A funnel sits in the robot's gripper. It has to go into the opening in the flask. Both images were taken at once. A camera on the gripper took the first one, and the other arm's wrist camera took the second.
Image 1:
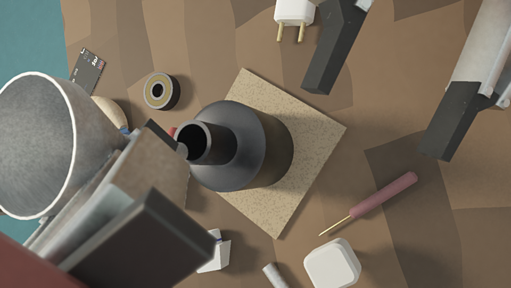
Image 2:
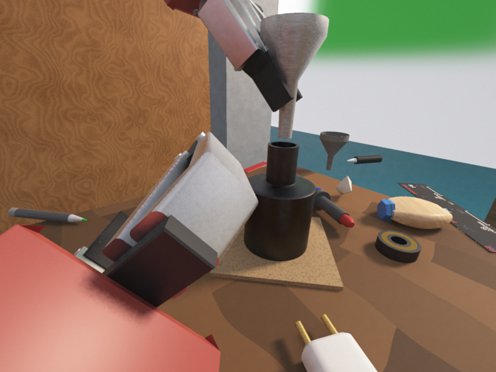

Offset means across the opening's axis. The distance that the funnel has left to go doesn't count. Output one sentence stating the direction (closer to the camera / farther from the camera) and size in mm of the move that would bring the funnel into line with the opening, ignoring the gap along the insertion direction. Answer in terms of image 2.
Move it 8 mm closer to the camera.
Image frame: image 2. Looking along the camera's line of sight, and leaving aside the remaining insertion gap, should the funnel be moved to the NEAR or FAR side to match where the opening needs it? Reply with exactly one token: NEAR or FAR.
NEAR
